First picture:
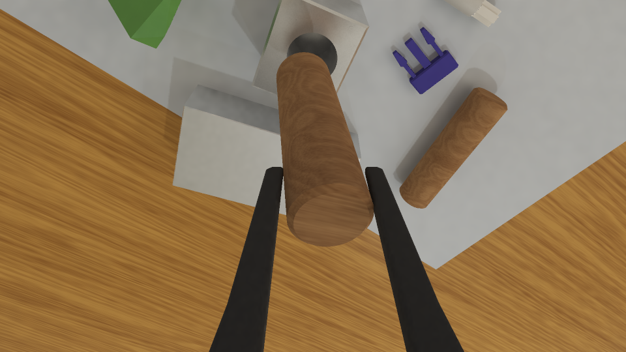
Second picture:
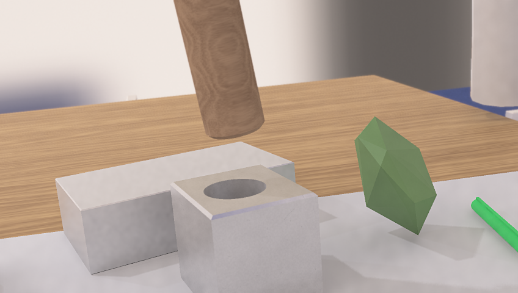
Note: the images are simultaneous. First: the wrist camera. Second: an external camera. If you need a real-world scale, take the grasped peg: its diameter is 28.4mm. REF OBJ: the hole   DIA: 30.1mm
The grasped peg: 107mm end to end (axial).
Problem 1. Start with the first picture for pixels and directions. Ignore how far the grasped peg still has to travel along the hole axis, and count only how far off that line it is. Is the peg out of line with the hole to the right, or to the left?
left
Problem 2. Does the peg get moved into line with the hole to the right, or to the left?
right
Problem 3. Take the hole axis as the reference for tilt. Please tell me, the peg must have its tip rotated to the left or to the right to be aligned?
To the right.
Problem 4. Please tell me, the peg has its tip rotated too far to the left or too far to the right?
Too far to the left.
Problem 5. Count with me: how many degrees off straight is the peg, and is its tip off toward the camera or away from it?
2 degrees, toward the camera.
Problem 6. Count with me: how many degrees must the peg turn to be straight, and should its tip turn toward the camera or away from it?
2 degrees, away from the camera.
